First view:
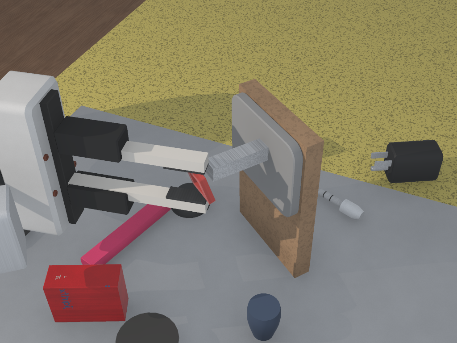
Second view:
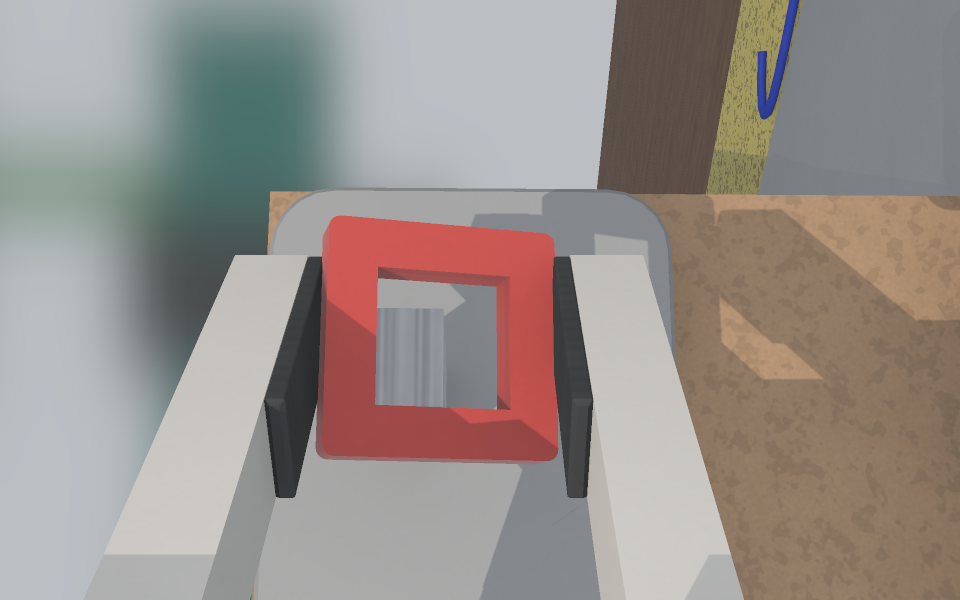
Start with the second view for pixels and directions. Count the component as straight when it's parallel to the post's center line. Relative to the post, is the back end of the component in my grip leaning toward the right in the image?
Yes
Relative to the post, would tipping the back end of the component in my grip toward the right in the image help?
No
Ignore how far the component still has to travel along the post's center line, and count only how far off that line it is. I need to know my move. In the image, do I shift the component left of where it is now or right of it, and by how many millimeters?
Left of it, 5 mm
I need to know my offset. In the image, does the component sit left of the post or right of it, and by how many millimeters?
Right of it, 5 mm
